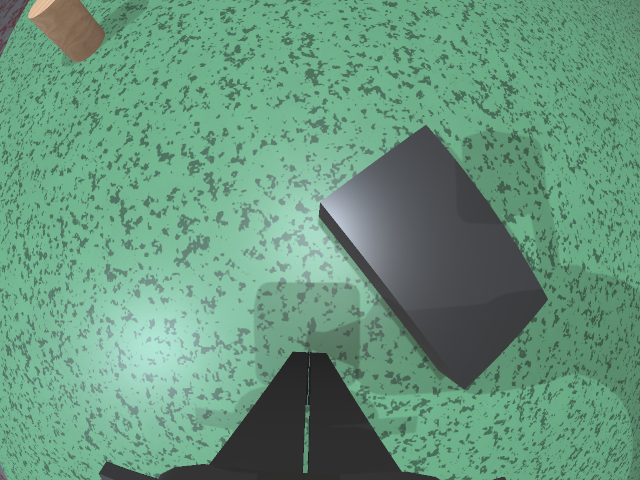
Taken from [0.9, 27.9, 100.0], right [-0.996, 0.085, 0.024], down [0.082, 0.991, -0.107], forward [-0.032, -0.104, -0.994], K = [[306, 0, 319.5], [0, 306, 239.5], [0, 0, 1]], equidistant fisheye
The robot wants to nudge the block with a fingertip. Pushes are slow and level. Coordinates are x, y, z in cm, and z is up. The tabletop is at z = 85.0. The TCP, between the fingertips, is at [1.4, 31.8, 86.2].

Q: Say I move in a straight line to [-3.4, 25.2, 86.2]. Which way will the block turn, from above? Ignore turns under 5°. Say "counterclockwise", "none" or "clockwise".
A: clockwise

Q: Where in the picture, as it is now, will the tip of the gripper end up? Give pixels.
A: [398, 206]

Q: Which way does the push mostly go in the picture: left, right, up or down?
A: up

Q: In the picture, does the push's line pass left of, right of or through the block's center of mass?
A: Left of it

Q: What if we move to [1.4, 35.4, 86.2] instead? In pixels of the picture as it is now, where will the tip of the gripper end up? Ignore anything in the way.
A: [316, 424]

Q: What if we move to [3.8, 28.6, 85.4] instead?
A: [253, 290]
